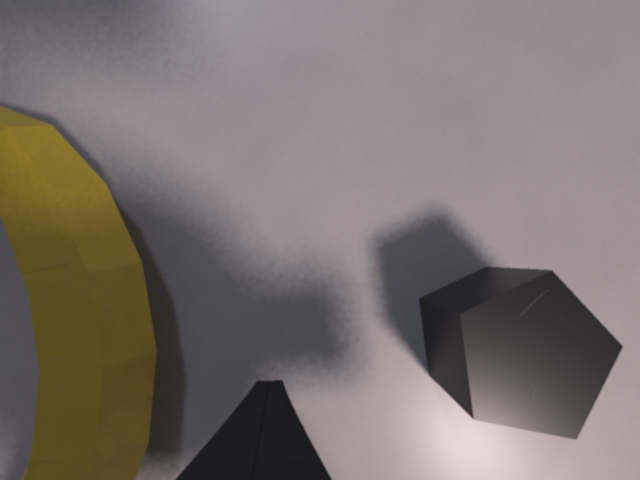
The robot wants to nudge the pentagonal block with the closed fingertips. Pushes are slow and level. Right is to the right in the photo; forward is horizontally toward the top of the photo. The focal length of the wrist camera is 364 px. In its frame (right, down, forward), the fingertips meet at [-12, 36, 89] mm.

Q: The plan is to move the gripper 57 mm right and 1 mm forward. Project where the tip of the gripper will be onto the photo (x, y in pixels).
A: [499, 379]

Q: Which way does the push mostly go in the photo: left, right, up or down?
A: right

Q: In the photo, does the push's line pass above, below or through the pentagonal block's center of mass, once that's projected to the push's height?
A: Below it

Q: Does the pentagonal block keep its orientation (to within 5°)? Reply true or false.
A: false
